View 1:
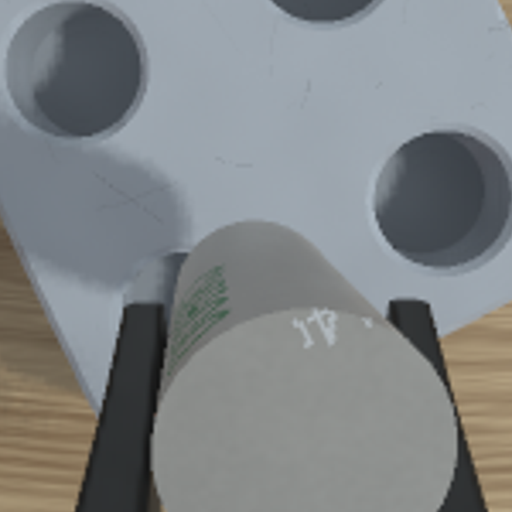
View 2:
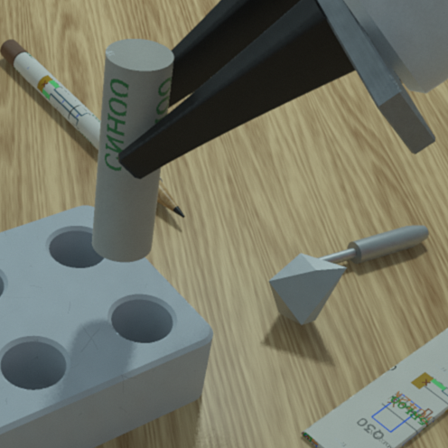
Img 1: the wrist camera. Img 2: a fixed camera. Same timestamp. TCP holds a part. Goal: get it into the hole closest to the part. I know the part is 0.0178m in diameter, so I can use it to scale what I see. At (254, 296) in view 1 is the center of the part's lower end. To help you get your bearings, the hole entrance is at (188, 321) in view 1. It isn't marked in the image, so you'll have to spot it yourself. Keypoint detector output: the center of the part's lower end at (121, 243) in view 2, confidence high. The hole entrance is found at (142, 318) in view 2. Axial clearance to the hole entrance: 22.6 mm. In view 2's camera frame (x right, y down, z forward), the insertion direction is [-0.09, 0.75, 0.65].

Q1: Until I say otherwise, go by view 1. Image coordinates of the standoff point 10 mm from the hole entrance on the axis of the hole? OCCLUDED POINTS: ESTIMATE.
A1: (184, 334)
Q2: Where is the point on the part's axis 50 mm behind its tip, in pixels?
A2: (290, 404)
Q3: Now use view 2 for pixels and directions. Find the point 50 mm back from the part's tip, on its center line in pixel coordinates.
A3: (135, 95)
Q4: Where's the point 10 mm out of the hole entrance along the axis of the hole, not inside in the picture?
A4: (145, 294)
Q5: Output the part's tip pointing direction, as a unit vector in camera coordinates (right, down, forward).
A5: [-0.09, 0.79, 0.61]
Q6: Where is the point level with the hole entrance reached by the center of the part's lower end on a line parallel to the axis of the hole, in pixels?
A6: (116, 299)
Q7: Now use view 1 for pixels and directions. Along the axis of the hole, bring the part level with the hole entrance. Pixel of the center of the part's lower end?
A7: (255, 271)
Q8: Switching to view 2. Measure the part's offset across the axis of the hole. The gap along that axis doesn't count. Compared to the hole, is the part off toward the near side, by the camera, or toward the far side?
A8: Toward the far side, 7.1 mm.
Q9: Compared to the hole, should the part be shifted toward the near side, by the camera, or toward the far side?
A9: Toward the near side, 7.1 mm.
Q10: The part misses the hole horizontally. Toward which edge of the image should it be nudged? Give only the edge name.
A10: right
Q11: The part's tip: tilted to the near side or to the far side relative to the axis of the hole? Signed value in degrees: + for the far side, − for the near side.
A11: -3
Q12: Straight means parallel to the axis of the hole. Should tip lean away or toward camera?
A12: away
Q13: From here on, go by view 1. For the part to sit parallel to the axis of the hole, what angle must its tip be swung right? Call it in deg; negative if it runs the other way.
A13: 3
